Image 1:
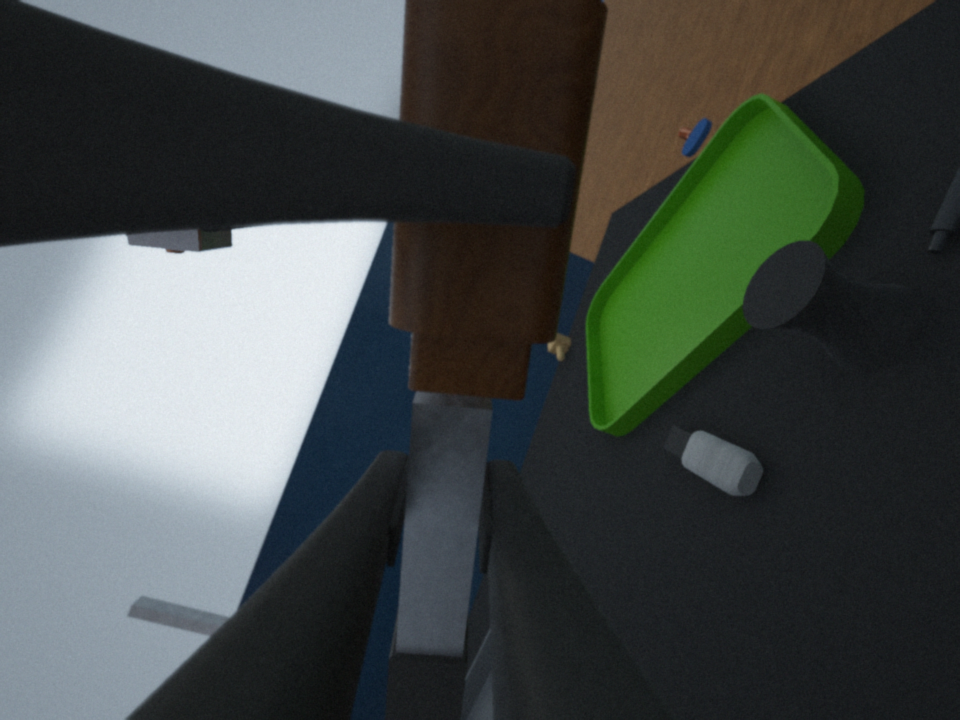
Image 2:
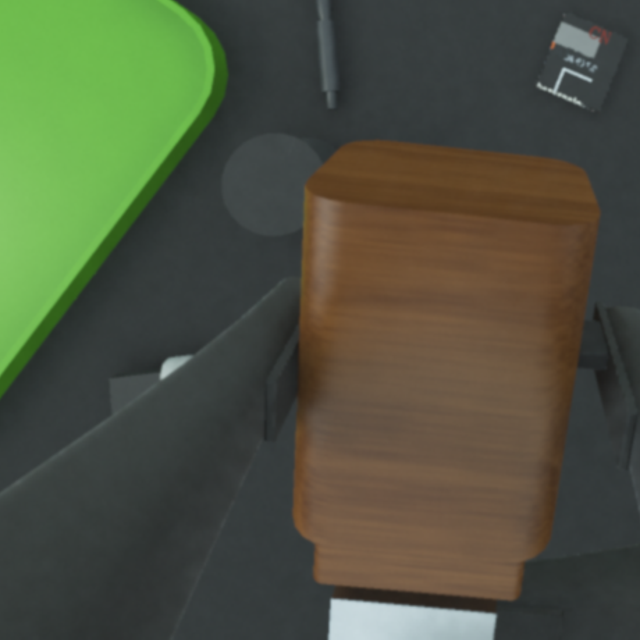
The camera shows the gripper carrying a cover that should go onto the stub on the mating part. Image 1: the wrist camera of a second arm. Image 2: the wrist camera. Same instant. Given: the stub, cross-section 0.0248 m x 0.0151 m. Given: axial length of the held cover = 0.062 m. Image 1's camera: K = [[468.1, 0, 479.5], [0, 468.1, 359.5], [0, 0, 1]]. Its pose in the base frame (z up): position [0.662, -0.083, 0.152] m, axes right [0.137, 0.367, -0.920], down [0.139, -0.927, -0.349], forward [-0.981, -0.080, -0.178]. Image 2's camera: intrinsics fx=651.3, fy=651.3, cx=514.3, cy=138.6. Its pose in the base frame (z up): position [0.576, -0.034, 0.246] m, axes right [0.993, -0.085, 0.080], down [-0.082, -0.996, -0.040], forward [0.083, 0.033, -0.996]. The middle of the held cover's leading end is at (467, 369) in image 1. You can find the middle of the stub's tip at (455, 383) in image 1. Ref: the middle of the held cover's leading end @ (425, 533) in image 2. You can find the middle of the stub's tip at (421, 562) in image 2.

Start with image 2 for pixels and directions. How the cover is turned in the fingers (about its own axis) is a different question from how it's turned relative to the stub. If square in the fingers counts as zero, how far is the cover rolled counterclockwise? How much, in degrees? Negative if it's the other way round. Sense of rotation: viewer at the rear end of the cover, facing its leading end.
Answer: -1.3
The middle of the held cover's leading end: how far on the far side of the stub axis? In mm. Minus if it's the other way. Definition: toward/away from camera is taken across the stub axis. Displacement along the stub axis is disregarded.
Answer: 2
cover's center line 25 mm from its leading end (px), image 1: (479, 248)
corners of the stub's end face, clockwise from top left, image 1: (425, 362), (488, 368), (492, 410), (412, 402)
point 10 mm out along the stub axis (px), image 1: (459, 338)
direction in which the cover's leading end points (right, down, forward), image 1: [-0.11, 0.95, 0.29]
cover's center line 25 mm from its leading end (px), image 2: (438, 401)
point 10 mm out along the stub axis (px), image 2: (425, 511)
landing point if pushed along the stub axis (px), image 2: (423, 551)
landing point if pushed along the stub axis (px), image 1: (465, 384)
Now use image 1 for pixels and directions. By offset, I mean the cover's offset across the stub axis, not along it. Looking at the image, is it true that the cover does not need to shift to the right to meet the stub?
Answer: Yes
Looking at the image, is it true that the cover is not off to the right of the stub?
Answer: No
